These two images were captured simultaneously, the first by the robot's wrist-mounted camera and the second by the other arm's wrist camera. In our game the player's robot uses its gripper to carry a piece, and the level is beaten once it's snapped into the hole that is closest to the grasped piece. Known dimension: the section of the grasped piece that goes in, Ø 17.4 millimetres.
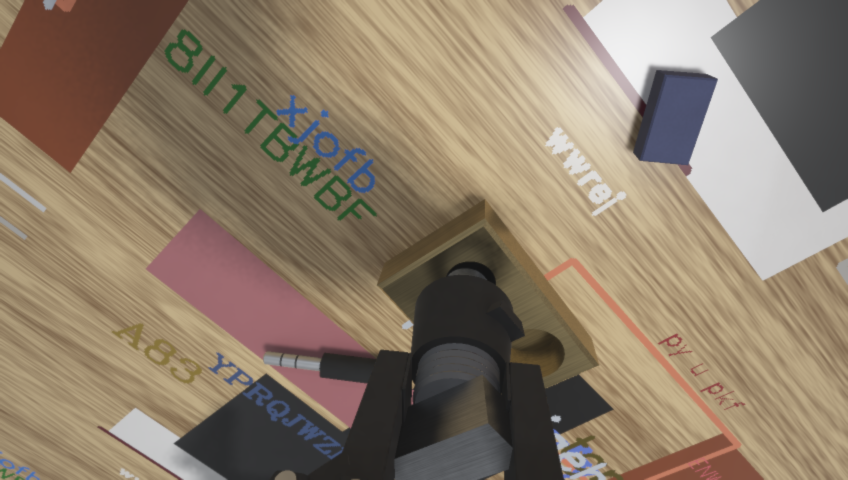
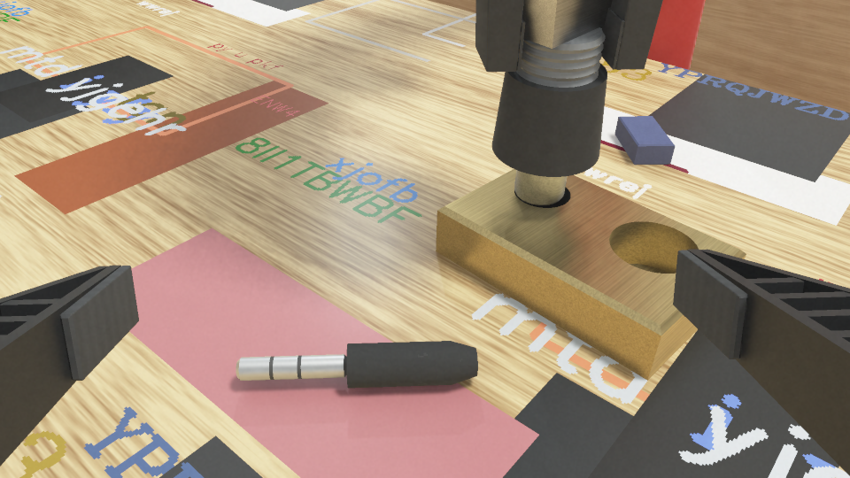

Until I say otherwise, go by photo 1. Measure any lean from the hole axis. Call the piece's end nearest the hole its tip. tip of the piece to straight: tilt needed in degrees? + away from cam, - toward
+3°
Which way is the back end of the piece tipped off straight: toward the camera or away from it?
The back end is tipped away from the camera.
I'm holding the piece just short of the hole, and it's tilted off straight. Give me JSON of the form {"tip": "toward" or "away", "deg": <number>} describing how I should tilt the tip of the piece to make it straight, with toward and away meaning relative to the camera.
{"tip": "away", "deg": 3}
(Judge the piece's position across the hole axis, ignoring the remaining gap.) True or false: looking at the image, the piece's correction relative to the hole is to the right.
True
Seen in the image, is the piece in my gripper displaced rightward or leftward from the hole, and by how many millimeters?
Leftward, 1.6 mm
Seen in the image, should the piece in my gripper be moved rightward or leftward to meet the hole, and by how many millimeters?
Rightward, 1.6 mm
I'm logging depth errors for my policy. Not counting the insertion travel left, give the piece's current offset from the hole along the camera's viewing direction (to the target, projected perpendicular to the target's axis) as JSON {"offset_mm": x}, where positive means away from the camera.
{"offset_mm": 0.8}
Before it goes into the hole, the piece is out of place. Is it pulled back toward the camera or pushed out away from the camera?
Pushed out
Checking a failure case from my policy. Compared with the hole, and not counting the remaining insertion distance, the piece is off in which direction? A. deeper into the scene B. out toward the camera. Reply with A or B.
A
